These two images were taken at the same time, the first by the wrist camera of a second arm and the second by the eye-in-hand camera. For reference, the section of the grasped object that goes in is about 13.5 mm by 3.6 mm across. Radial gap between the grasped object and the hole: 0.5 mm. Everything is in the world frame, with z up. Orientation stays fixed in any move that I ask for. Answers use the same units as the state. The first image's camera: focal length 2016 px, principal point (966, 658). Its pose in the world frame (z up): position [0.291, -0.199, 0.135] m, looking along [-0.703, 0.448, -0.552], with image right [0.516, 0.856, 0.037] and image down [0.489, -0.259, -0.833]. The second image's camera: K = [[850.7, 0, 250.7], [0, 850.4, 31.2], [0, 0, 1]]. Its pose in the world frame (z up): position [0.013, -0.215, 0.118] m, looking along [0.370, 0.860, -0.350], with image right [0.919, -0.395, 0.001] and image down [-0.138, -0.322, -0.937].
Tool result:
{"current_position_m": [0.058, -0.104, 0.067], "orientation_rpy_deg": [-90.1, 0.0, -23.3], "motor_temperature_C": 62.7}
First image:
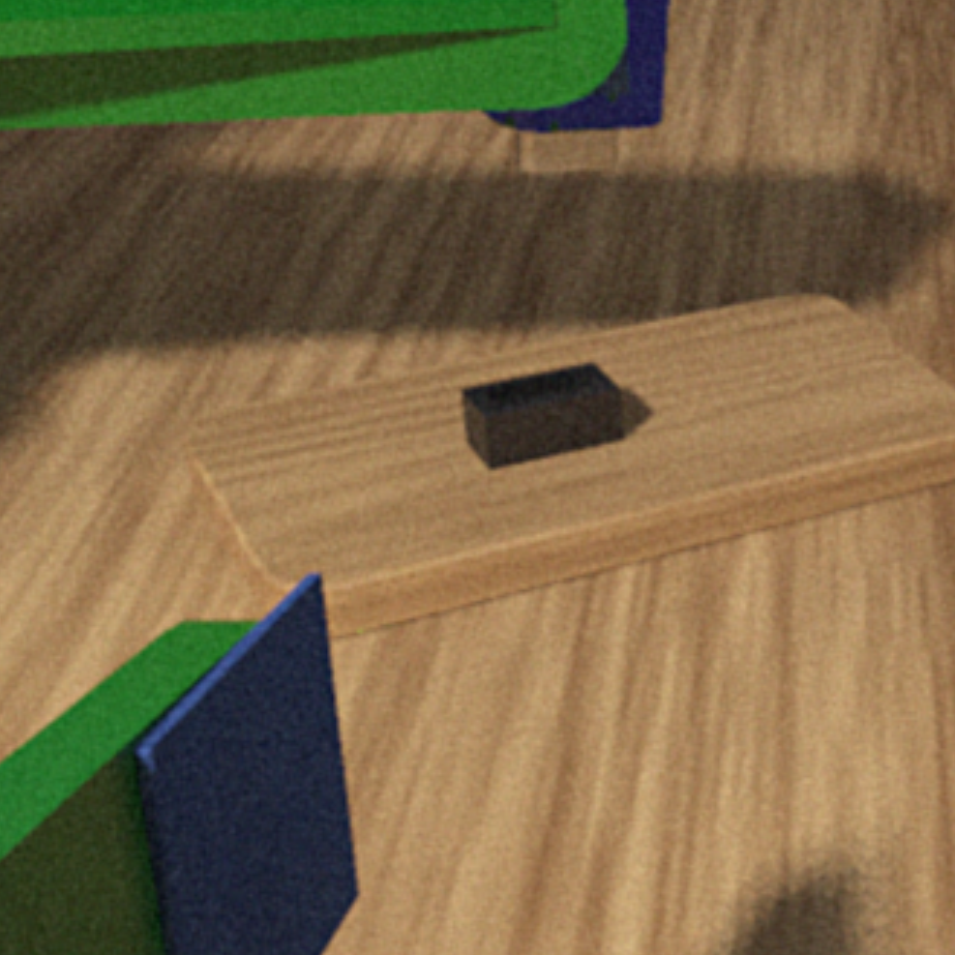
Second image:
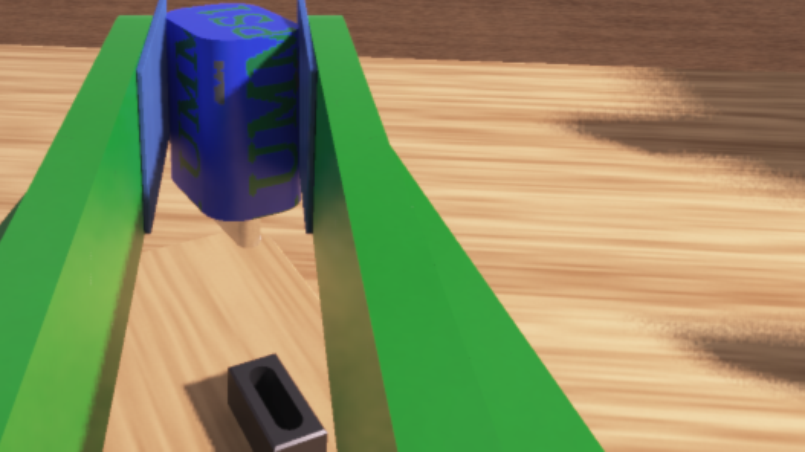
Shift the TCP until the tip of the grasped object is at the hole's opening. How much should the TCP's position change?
[0.004, -0.007, -0.028]
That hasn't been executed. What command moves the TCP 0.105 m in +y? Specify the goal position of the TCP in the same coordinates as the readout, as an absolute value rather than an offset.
[0.058, 0.001, 0.067]
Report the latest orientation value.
[-90.1, 0.0, -23.3]
